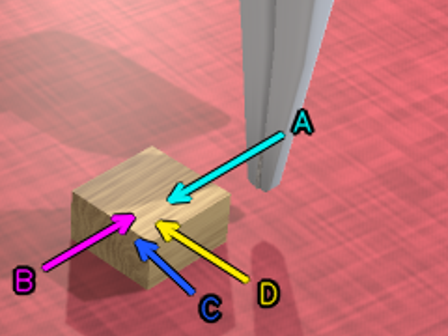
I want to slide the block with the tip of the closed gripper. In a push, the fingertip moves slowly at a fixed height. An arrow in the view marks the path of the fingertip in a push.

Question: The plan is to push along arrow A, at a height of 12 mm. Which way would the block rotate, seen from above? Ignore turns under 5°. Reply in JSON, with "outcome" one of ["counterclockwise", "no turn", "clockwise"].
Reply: {"outcome": "no turn"}
